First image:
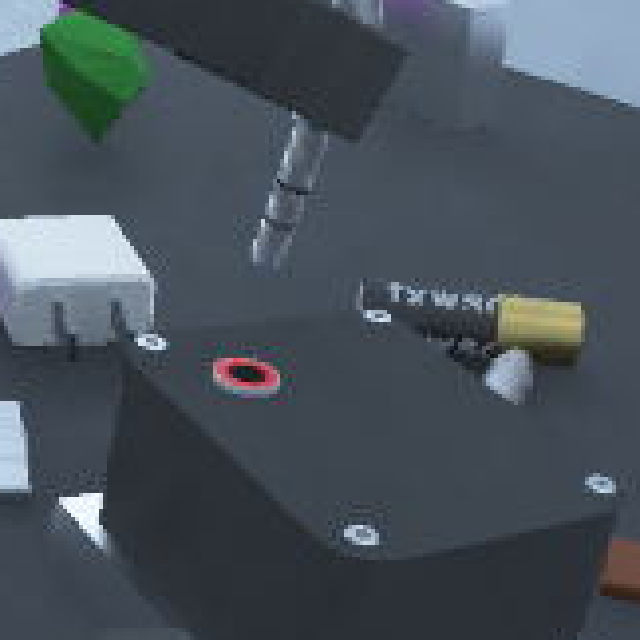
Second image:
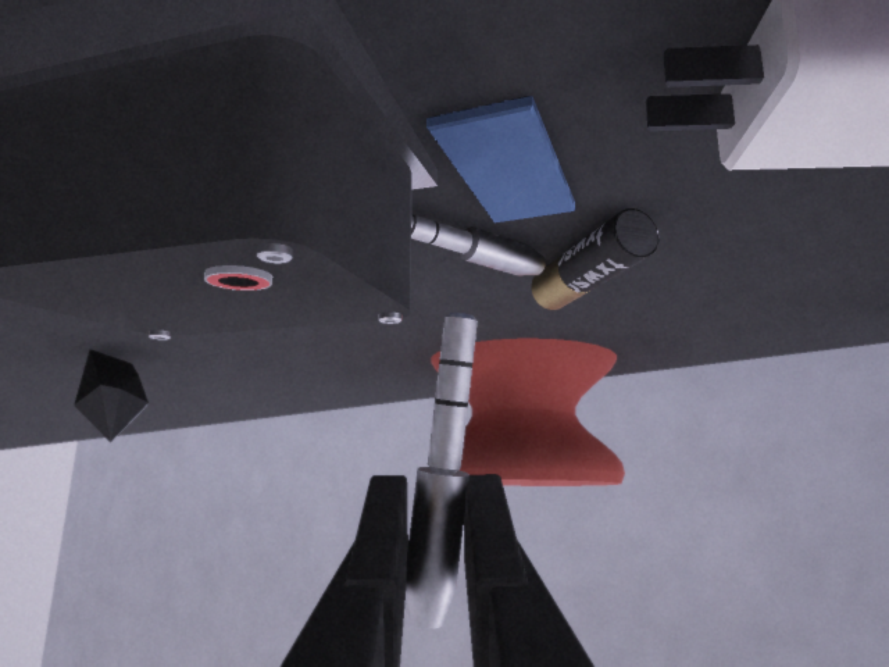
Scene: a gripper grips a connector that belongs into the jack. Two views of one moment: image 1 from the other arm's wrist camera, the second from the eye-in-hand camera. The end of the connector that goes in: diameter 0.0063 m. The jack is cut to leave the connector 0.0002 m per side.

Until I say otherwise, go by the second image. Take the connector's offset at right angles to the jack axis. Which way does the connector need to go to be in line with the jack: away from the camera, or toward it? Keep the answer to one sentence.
It needs to go toward the camera.
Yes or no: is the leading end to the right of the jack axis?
Yes
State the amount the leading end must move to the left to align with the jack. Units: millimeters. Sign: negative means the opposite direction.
+40.2
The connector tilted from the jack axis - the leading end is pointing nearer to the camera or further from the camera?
Nearer
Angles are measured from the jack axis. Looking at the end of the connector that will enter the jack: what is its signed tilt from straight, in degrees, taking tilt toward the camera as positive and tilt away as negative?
8°
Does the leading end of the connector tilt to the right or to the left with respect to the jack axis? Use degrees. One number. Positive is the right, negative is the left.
+6
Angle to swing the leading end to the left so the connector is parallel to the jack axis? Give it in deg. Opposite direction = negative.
+6
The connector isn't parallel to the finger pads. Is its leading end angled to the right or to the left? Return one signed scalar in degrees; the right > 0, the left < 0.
+7
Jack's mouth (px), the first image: (246, 373)
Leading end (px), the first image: (264, 262)
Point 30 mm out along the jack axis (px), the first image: (278, 202)
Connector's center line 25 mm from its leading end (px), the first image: (307, 143)
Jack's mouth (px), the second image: (238, 281)
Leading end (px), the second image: (461, 314)
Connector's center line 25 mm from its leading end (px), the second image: (446, 444)
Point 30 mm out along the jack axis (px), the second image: (228, 460)
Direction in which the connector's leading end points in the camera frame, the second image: [0.12, -0.99, 0.07]
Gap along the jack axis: 2.9 mm
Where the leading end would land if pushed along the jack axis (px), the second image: (461, 299)
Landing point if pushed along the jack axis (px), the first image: (261, 277)
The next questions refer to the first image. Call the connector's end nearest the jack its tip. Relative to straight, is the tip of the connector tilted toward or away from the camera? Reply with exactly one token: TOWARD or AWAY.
AWAY
